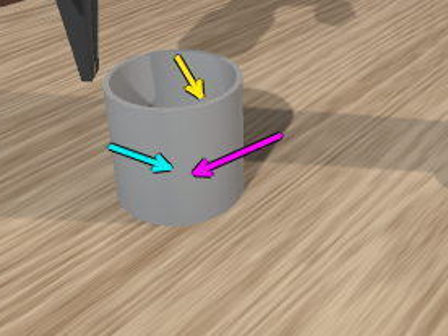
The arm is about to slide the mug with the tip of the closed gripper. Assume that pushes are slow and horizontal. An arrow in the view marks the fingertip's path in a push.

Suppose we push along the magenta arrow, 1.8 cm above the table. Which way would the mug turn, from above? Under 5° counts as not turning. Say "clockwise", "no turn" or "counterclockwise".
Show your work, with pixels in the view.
The push goes from (279, 135) to (195, 172).
In the view, it goes mostly left.
The center of mass is at (174, 138). Projected to the push's height, it's at (175, 157).
The push's line passes below the center of mass.
Pushing left, below the center of mass, turns it clockwise.
Answer: clockwise
